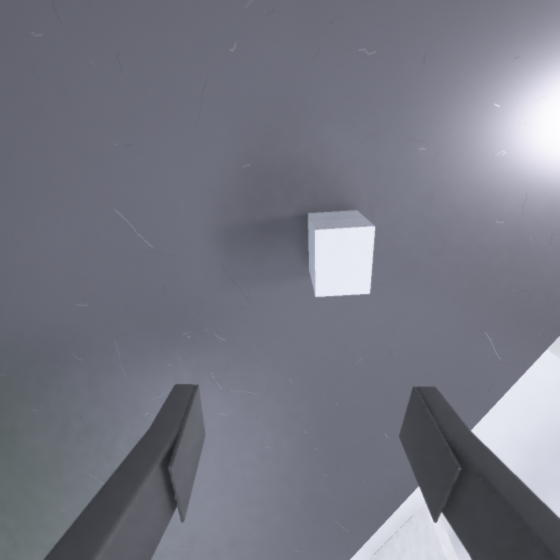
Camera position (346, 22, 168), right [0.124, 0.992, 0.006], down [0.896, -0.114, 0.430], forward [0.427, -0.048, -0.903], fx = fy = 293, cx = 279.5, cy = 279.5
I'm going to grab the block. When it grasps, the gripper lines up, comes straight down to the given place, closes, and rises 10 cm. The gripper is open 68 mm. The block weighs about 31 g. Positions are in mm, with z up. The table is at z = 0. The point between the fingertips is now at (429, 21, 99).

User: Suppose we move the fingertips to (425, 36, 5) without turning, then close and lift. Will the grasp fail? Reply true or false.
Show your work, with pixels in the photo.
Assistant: Open fingertips: (261, 277) and (371, 278)
Their height above the table: 5 mm
Way in: clear.
The fingers overlap it by 30 mm from their tips.
Width at the pads: 28 mm
Once gripped, the pads press on it head-on.
Weight: about 31 g
Center of mass: (337, 251), 16 mm horizontally from the middle of where it's gripped
The pads can hold that.
Answer: false

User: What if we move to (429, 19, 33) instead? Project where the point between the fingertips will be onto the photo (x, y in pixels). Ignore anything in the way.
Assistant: (291, 310)

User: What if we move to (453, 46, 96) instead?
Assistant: (376, 445)
